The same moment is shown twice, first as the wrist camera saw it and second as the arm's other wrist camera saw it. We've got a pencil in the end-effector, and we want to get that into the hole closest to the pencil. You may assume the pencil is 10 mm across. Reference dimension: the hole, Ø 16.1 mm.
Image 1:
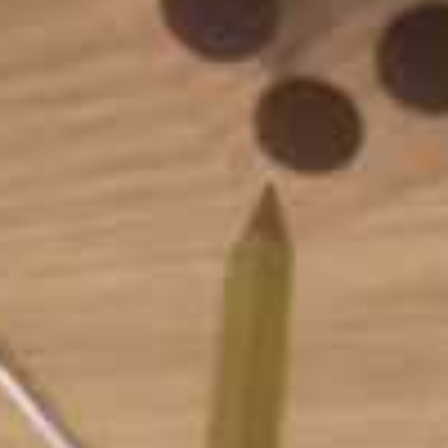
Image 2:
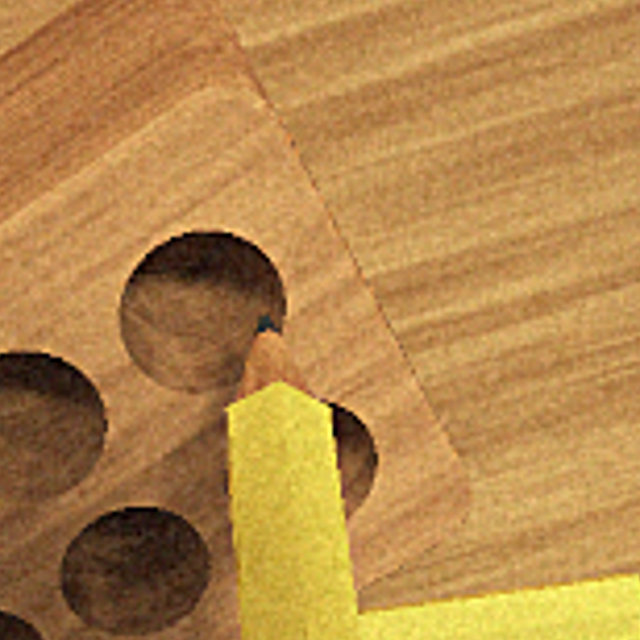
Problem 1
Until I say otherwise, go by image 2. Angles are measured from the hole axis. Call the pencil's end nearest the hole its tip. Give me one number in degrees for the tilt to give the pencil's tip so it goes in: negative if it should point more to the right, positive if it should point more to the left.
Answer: +10°

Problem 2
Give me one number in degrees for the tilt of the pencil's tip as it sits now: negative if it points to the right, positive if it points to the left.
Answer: -10°

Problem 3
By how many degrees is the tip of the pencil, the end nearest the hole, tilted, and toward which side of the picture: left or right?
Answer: 10° to the right

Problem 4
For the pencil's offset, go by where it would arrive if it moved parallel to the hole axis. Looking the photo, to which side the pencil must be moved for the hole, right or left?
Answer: Left

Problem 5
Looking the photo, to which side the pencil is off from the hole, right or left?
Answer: Right

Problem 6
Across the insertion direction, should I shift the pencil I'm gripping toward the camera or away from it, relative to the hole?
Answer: I should shift it away from the camera.

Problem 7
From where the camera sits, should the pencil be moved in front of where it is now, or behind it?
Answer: behind

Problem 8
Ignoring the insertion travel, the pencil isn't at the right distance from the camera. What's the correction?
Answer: Move it farther from the camera.
